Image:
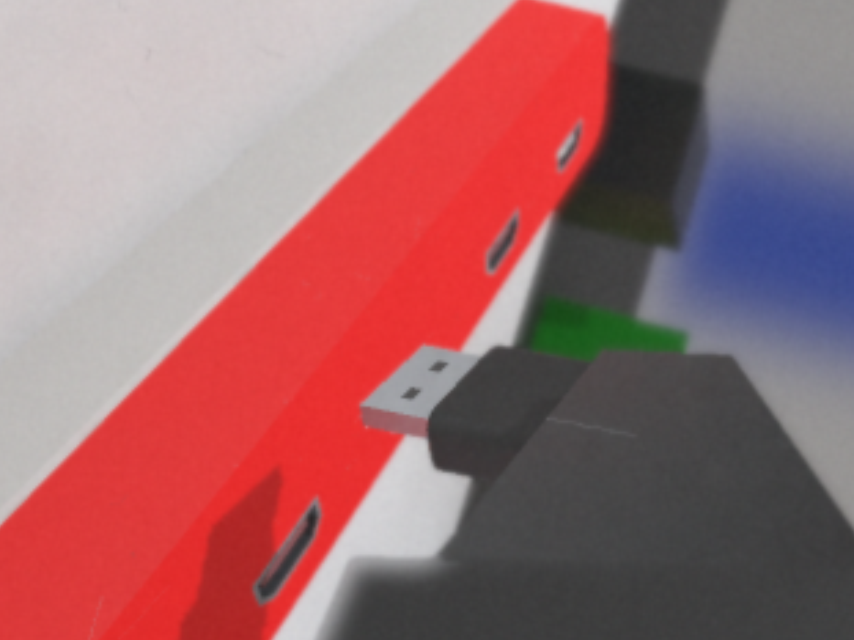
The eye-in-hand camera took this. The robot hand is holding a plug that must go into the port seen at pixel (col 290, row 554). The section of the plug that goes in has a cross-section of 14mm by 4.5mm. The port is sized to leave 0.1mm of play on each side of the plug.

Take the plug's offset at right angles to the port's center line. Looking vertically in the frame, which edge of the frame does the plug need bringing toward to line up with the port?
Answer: The bottom edge
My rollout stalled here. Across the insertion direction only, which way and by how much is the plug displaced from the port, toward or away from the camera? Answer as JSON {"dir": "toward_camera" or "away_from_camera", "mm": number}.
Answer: {"dir": "toward_camera", "mm": 20.2}
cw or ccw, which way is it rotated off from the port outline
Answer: cw
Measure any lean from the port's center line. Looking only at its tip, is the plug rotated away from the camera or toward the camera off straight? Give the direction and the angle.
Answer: Away from the camera, 7°
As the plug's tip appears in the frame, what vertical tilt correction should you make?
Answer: Tip tilted up
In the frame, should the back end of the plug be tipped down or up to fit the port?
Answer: down
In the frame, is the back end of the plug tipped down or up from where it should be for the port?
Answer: up
